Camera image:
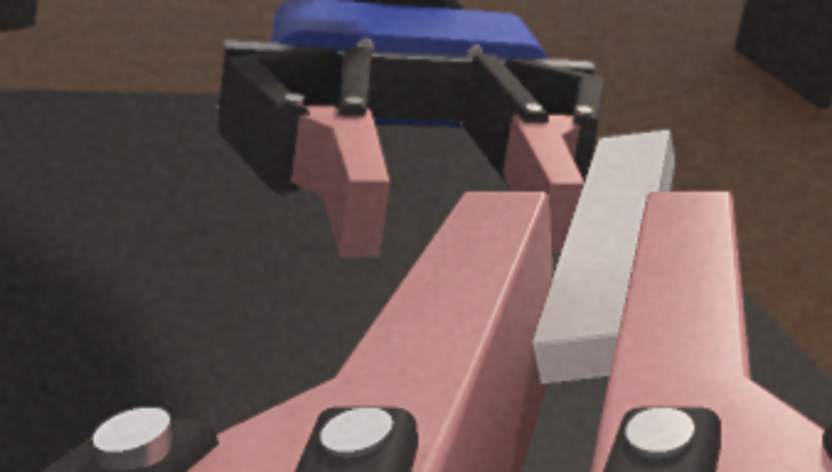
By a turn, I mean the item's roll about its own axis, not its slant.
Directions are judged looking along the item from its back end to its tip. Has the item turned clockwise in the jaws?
no
